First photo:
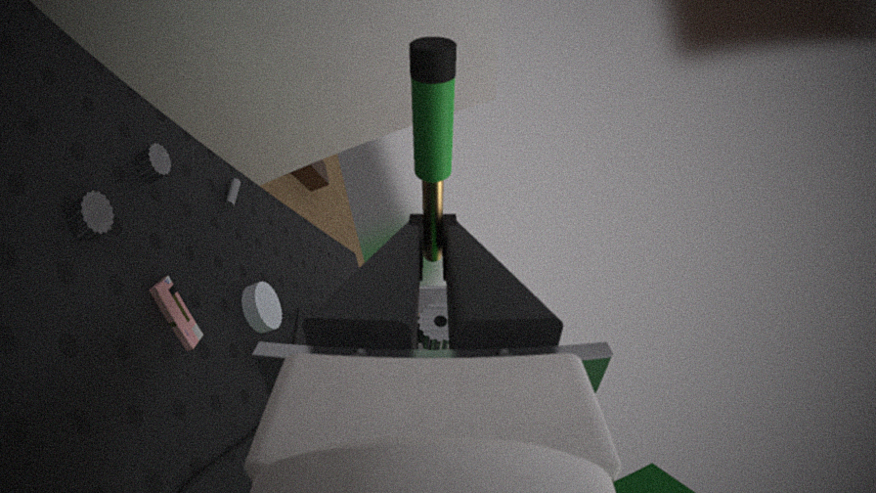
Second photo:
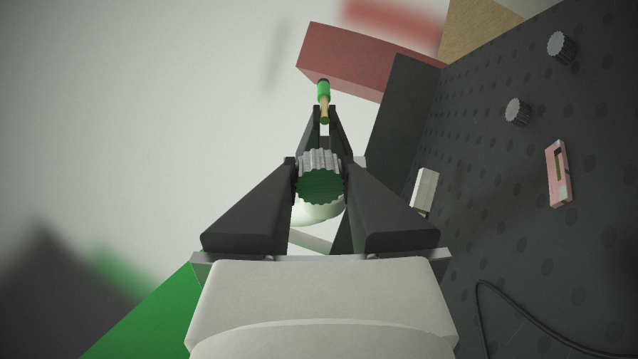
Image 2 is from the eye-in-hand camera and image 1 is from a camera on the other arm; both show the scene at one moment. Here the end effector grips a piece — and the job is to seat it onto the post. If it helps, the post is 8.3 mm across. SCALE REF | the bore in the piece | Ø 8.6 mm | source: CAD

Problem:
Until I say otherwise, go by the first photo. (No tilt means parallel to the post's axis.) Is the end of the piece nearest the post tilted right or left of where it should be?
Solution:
right
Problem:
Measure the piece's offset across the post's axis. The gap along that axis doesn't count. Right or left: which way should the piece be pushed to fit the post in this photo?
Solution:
It should be pushed to the left.
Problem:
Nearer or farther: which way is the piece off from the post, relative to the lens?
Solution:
Farther
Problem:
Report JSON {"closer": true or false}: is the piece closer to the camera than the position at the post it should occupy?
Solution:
{"closer": false}
